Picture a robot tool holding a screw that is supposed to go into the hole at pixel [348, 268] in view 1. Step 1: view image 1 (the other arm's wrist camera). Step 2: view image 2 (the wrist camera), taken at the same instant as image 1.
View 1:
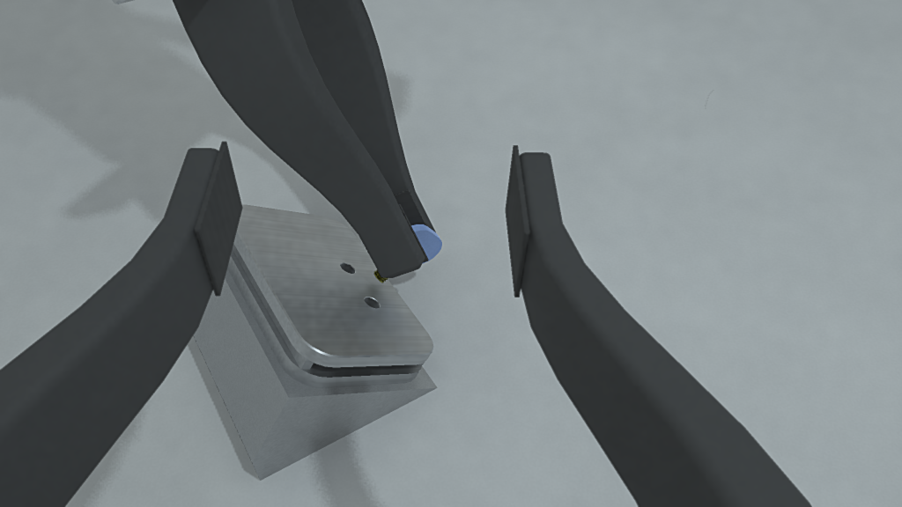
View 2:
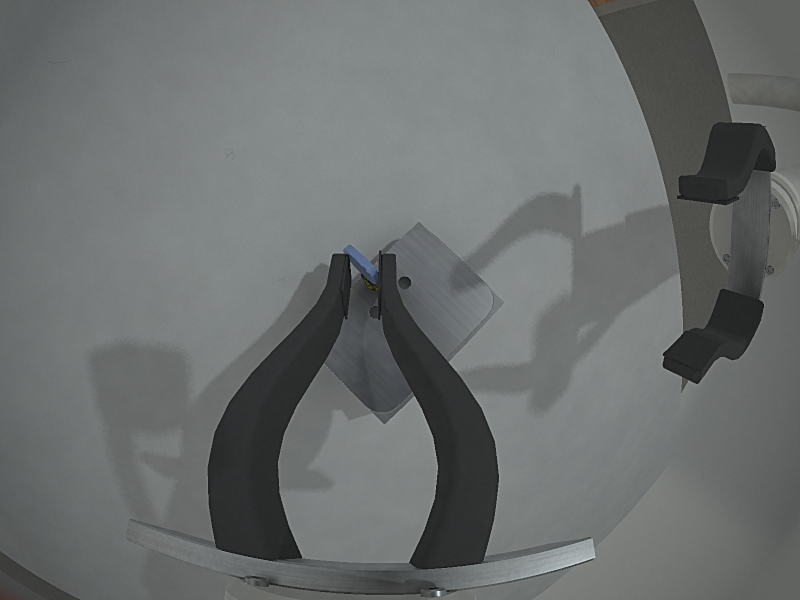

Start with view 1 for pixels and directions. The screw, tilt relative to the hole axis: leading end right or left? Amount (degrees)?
left, 20°

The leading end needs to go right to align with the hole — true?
no

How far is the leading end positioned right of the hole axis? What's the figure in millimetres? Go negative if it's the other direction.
+10

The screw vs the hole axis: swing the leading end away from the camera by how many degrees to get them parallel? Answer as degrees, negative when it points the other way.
+9

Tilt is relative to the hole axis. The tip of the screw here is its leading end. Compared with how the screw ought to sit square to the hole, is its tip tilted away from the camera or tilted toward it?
Toward it
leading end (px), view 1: [378, 277]
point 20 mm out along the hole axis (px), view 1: [374, 220]
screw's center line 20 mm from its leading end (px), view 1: [423, 240]
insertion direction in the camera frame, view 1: [-0.49, 0.78, 0.38]
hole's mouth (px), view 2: [375, 312]
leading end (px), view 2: [374, 286]
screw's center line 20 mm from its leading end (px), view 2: [359, 260]
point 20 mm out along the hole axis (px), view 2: [368, 307]
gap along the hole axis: 2 mm
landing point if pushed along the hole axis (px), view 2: [375, 287]
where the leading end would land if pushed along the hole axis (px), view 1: [375, 283]
